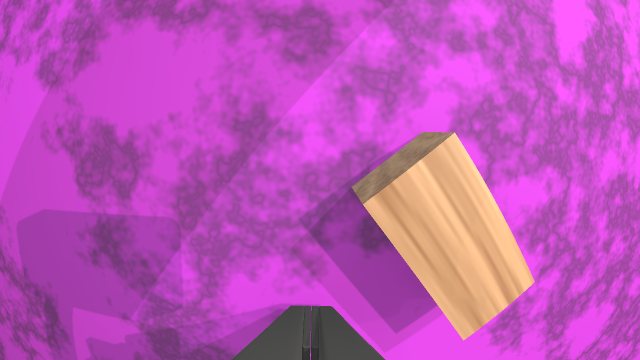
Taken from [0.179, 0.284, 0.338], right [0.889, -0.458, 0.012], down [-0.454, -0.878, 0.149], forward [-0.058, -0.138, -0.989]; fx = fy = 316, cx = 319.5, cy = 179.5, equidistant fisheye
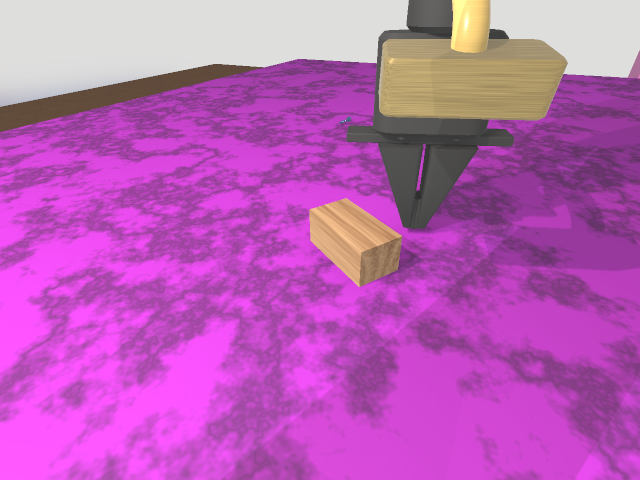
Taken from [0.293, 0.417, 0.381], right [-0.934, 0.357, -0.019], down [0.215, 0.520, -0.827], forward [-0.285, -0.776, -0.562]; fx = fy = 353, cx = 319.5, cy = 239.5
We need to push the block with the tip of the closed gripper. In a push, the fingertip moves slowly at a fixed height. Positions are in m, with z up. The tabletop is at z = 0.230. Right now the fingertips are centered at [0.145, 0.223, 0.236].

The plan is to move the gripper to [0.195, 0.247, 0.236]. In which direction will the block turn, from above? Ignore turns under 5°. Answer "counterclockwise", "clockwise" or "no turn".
clockwise

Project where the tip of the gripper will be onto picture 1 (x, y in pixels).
[408, 209]
